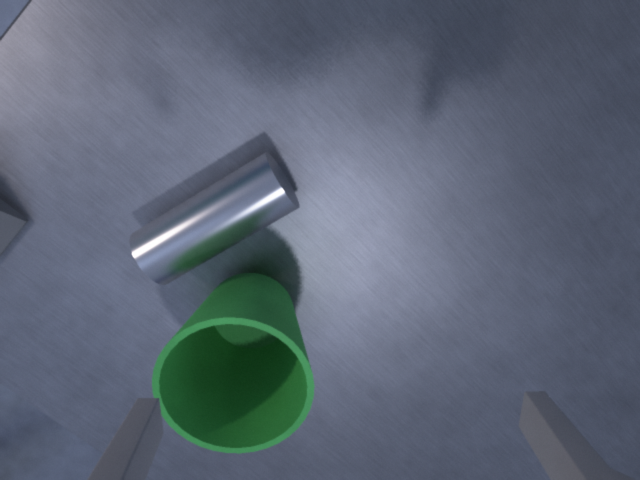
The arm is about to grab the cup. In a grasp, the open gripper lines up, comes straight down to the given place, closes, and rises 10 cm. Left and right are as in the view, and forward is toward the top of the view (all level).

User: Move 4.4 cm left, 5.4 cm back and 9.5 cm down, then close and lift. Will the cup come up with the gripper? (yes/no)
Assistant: yes

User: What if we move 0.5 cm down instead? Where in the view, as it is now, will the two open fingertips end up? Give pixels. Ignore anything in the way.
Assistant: [166, 404] and [514, 398]

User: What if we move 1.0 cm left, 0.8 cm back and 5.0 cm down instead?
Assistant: [174, 344] and [438, 341]

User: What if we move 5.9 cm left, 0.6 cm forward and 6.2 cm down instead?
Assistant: [53, 300] and [311, 297]

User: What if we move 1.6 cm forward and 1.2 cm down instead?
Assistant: [167, 344] and [511, 339]
